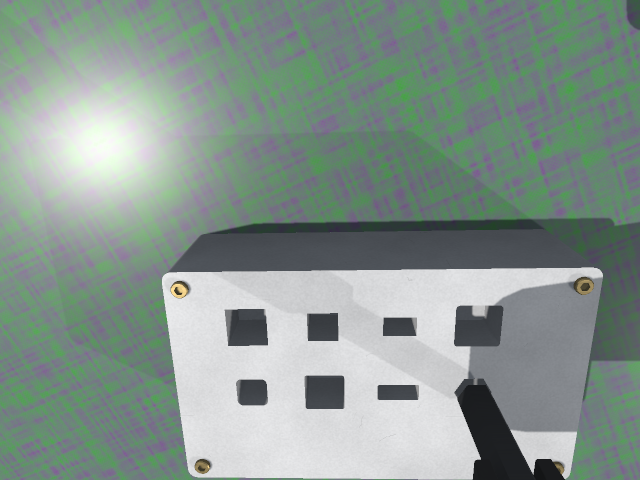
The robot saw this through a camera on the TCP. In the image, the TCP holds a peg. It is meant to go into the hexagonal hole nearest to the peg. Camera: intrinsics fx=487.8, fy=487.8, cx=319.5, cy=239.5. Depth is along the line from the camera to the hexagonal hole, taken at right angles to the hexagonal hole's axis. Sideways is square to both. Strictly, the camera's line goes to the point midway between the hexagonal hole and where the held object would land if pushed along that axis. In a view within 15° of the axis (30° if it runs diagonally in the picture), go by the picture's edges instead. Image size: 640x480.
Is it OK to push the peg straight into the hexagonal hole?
Yes. It's lined up and straight, so slide it straight in.
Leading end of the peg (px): (475, 398)
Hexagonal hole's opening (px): (472, 392)
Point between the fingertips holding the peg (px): (511, 473)
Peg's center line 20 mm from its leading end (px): (496, 443)
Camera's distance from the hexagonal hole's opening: 17.3 cm
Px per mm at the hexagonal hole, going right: 3.1
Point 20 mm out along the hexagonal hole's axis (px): (490, 435)
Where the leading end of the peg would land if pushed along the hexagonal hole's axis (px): (472, 392)
